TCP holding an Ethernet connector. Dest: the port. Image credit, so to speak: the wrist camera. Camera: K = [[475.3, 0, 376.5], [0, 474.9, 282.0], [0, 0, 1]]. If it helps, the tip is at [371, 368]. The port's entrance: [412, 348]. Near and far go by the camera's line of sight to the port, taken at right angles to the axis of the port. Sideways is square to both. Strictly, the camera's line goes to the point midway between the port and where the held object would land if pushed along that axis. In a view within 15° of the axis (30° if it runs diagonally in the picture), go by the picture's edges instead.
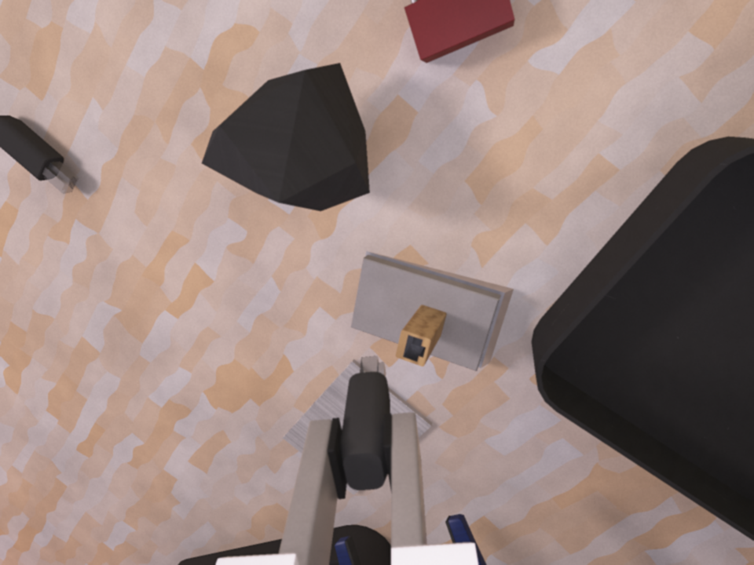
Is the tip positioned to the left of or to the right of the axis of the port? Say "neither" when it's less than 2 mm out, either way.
left
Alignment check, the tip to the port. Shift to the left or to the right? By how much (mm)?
9.6 mm right
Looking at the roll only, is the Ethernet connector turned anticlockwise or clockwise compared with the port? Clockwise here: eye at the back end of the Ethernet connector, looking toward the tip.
anticlockwise
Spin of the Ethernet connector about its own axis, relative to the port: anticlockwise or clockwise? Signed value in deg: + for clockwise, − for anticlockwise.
-18
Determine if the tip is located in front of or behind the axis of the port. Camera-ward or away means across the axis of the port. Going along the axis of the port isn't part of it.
in front
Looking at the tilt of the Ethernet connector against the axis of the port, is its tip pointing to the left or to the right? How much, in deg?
19° left
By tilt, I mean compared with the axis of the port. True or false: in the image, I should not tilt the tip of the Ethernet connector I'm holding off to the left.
True
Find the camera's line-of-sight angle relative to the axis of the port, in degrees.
31
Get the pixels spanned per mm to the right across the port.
2.2
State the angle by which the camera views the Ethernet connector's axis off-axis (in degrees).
35
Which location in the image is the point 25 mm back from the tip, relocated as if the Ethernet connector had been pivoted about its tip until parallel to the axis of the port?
[346, 401]
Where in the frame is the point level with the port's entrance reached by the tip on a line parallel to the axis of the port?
[398, 332]
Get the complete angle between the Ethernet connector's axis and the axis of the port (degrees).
19
